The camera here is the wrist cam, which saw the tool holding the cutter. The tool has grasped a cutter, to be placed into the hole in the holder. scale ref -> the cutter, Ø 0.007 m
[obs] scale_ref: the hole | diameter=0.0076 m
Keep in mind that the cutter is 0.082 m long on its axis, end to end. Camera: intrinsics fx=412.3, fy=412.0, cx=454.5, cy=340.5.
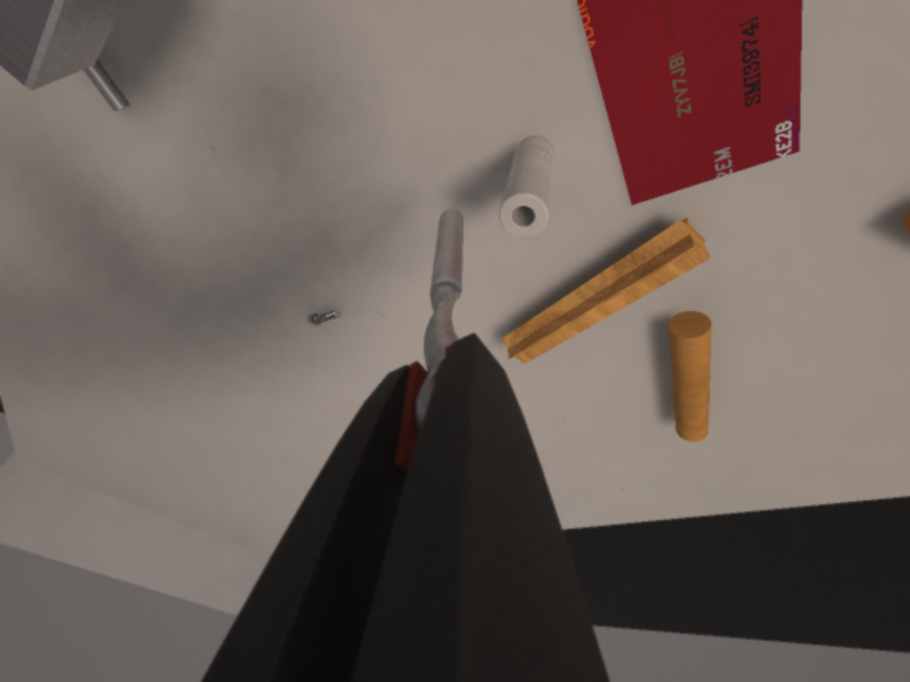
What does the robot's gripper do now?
Swing the cutter's tail end 9° to the left and 10° further from the camera, pivoting on its leading end. Move the cutter 21 mm to the right and 4 mm further from the camera. Then guide it straight in.
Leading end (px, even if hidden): (451,219)
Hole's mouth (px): (523,217)
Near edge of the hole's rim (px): (526,206)
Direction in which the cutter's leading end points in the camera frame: [0.03, -0.65, 0.76]
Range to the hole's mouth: 14.1 cm
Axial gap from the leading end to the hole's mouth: 18 mm
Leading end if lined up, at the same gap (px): (516,250)
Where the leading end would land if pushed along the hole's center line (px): (464,188)
